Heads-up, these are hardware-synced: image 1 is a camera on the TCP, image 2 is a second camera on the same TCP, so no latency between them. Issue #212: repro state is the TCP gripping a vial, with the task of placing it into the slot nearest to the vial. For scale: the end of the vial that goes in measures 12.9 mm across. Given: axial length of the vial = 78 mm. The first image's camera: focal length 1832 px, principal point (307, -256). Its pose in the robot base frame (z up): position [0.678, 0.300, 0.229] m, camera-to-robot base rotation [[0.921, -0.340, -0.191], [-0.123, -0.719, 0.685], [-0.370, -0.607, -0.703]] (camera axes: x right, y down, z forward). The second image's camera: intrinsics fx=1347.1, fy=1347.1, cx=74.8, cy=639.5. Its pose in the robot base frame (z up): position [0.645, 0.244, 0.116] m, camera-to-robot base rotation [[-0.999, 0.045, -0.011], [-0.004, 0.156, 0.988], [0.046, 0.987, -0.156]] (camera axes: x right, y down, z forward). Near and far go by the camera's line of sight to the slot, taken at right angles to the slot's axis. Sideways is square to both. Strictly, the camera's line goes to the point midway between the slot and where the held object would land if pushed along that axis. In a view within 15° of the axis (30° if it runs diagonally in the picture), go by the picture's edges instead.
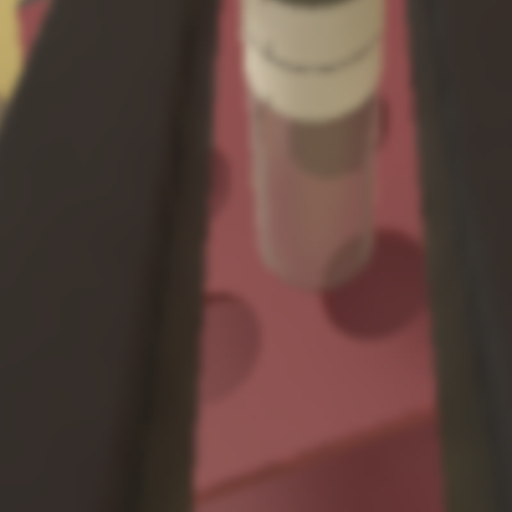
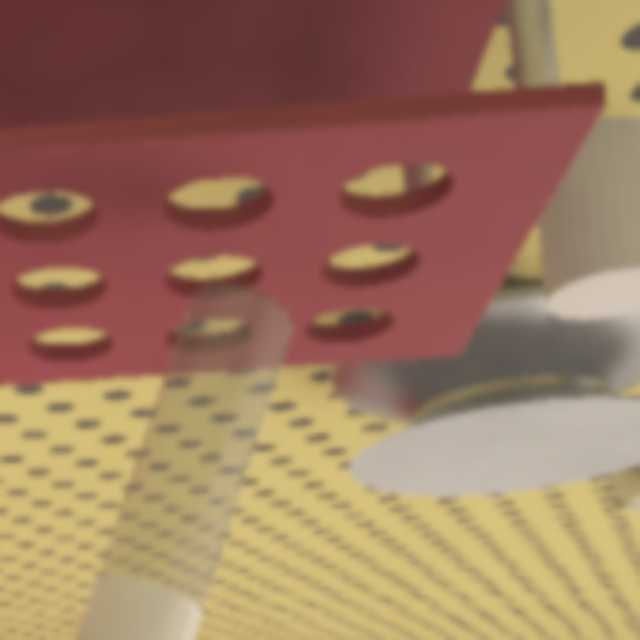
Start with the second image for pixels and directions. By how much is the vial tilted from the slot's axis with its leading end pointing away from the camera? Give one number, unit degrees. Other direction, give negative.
6

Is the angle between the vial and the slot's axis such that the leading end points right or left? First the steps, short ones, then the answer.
Leading end at (243, 308)
30 mm back along its center line: (169, 531)
If it were straight, that would be at (259, 547)
The difference has a component of 88.3 px left
At about 8.48 px/mm, that's 88.3 / 8.48 = 10.4 mm
Its rear end leans asin(10.4 / 30) = 20° that way, so its leading end points right
So: right

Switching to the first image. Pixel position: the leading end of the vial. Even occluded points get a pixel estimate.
(315, 238)

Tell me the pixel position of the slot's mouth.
(375, 282)

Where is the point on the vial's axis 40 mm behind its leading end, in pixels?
(313, 50)

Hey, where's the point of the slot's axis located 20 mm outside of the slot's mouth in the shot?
(312, 209)

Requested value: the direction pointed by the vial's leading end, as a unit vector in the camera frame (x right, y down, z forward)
[0.01, 0.65, 0.76]

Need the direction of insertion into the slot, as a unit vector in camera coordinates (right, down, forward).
[0.37, 0.61, 0.70]

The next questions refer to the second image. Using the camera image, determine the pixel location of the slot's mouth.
(218, 205)

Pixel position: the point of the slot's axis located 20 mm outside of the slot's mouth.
(229, 359)

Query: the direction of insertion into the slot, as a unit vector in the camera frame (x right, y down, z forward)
[-0.05, -0.99, 0.16]

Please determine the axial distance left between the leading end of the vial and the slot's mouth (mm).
13.5 mm

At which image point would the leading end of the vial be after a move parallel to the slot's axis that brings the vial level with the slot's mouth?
(236, 205)

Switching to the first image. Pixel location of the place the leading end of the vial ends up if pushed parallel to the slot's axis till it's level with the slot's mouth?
(358, 286)

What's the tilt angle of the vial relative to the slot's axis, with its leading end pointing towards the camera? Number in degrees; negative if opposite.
-13

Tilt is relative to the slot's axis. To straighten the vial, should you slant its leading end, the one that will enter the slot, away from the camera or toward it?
toward
